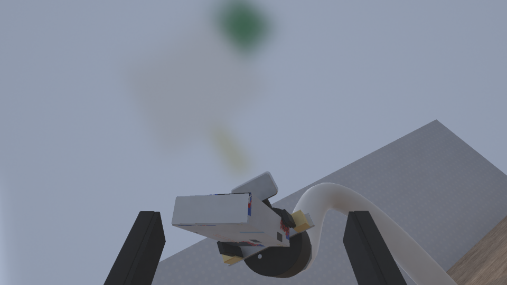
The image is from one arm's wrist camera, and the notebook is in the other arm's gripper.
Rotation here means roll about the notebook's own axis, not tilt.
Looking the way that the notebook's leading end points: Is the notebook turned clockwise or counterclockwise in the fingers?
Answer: counterclockwise
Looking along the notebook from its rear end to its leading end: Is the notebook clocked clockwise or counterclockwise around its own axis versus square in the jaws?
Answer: counterclockwise
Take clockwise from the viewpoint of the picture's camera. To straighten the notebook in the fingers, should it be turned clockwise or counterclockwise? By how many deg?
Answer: 24 degrees counterclockwise
